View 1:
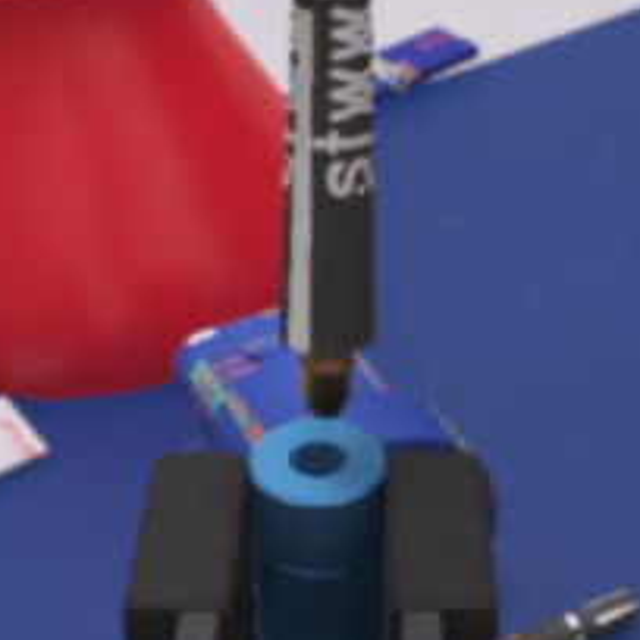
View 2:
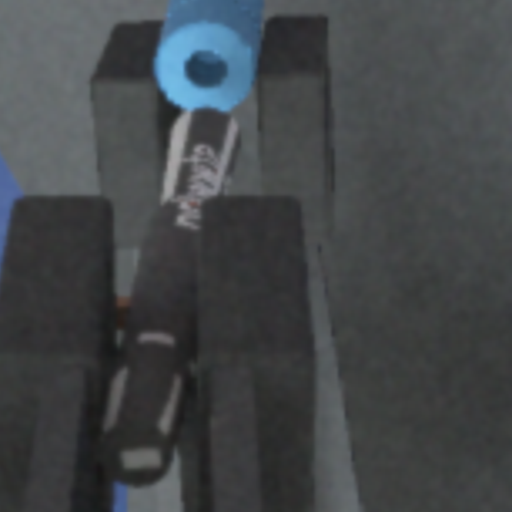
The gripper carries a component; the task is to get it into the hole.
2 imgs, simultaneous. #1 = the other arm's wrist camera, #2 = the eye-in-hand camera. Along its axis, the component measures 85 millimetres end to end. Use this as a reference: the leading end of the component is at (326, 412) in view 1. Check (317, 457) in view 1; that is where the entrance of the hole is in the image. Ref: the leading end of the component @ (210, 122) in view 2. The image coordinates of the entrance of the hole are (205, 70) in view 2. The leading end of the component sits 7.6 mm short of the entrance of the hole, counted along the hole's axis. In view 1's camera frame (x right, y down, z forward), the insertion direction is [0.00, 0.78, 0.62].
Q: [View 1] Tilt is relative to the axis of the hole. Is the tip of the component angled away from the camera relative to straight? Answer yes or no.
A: no

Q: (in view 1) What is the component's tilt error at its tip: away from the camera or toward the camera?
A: The tip is off by 11.7° toward the camera.

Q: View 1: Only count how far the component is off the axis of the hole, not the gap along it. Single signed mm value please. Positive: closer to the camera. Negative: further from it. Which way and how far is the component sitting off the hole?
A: 3.3

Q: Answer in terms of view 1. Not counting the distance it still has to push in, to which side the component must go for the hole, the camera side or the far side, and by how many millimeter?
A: To the far side, 3.3 mm.

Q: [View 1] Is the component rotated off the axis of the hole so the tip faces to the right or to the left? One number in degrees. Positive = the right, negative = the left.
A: -1.7

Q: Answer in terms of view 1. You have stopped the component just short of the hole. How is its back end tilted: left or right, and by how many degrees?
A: Right, 1.7°
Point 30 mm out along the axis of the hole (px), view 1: (310, 161)
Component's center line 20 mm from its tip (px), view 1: (329, 188)
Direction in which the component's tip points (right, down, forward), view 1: [-0.02, 0.89, 0.45]
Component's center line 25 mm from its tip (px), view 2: (195, 190)
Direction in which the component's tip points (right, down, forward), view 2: [0.08, -0.30, 0.95]
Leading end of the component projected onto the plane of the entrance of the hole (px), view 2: (214, 93)
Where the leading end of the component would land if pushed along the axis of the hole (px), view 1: (327, 480)

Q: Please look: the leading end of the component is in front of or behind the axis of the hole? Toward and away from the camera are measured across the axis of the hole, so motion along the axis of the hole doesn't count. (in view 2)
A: Behind

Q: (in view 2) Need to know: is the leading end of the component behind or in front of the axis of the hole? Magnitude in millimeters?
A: 3.0 mm behind
